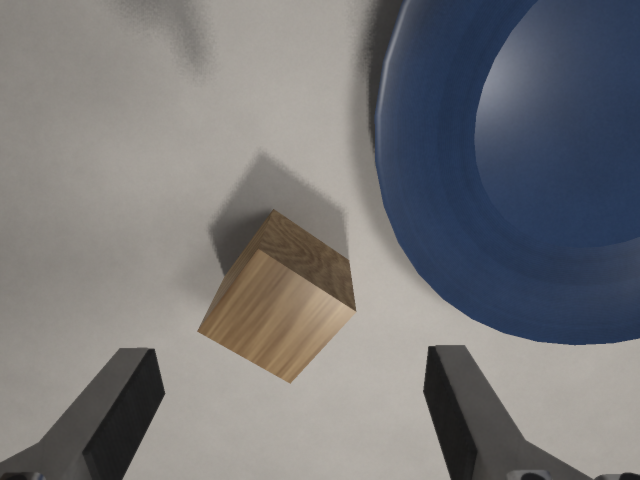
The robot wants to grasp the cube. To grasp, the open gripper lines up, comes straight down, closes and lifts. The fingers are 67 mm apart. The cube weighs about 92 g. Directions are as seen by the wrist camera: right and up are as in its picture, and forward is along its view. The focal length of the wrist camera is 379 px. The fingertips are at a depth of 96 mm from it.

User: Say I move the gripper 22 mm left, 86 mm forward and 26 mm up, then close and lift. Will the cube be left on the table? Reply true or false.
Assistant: true

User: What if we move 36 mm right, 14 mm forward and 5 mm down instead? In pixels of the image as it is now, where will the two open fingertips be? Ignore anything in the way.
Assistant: (304, 370) and (536, 368)

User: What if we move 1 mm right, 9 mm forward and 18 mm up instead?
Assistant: (178, 294) and (420, 291)

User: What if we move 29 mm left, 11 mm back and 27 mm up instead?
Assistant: (12, 268) and (309, 265)

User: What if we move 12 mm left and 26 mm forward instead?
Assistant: (157, 343) and (365, 341)

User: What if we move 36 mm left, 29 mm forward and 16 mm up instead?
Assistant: (90, 293) and (292, 290)

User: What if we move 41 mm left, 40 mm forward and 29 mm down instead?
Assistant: (92, 412) and (278, 411)

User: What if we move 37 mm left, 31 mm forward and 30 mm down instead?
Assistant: (87, 429) and (287, 428)

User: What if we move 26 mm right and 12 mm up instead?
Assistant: (263, 322) and (529, 319)
